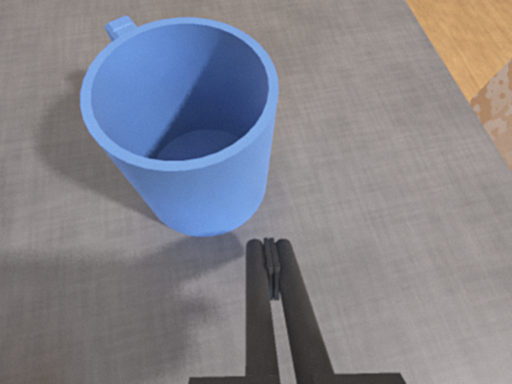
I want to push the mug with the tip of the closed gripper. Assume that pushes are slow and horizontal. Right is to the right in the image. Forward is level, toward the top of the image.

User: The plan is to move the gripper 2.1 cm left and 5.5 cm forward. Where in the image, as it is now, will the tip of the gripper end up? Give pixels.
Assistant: [226, 146]

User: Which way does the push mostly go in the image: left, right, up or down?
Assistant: up

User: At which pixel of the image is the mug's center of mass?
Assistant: [191, 140]

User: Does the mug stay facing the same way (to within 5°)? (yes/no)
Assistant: no
